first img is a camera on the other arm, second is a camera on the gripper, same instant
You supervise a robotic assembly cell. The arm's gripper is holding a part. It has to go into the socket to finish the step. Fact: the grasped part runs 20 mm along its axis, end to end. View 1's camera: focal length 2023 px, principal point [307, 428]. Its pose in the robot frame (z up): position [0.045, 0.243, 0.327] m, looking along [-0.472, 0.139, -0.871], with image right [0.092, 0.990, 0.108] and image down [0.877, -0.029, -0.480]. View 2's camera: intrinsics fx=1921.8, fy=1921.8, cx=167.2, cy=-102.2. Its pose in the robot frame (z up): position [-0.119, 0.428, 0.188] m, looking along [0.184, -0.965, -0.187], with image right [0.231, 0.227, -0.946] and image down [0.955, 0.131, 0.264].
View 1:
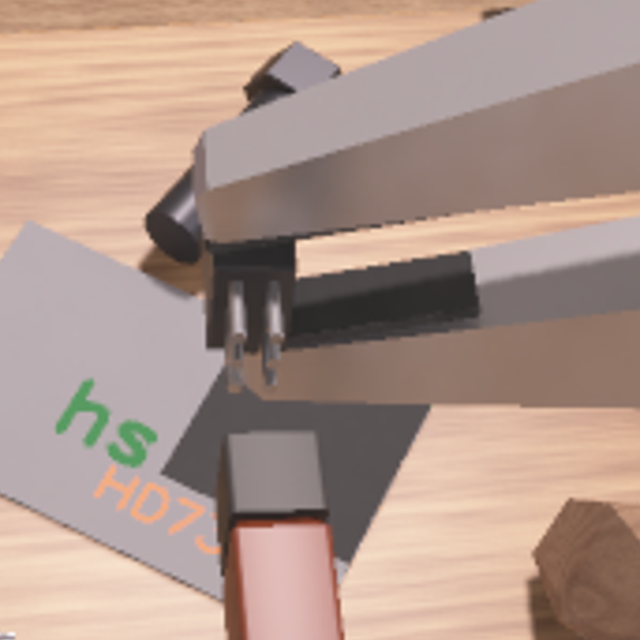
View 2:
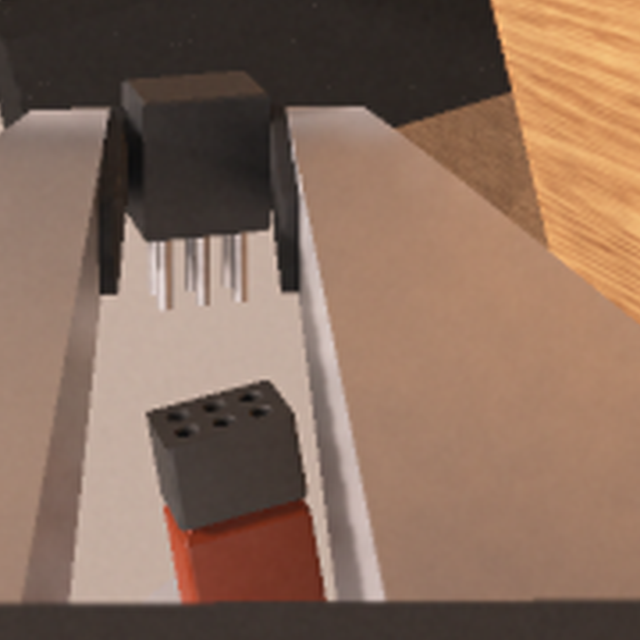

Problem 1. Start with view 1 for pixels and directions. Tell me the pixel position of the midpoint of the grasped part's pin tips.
[255, 364]

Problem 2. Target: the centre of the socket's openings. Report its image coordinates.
[265, 468]

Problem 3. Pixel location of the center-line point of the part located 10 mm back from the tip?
[249, 289]

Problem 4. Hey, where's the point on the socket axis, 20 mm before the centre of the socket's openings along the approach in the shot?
[247, 291]

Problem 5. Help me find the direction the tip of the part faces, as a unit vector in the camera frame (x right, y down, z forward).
[0.07, 0.75, -0.65]

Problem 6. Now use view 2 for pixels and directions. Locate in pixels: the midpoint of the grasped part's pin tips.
[197, 296]

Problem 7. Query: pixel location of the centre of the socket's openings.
[219, 413]

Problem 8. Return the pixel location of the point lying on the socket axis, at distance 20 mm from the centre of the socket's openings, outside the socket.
[182, 208]

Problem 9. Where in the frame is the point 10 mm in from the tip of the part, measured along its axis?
[196, 191]

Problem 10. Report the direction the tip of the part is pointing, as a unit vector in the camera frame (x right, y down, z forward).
[0.01, 0.98, 0.18]

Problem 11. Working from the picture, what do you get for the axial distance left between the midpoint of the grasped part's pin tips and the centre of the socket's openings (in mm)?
11.5

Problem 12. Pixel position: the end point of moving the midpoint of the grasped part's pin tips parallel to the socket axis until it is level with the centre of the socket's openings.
[218, 413]

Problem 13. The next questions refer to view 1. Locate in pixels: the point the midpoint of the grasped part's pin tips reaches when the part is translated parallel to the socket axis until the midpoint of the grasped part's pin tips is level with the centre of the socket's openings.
[265, 468]

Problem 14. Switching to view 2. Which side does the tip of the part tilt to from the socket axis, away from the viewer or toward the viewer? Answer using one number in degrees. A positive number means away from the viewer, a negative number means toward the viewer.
1

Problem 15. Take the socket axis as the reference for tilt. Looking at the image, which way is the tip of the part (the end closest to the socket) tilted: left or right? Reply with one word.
left

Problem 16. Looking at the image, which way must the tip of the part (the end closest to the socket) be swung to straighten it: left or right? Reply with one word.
right

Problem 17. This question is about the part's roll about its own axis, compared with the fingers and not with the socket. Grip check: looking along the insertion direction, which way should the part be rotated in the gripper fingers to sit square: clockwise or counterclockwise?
Clockwise

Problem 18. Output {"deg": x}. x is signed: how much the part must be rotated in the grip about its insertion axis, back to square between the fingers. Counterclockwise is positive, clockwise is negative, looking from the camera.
{"deg": -14}

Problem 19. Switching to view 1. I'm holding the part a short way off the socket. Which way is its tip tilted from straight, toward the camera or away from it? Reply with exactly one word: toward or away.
toward

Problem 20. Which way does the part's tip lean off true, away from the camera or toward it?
Toward
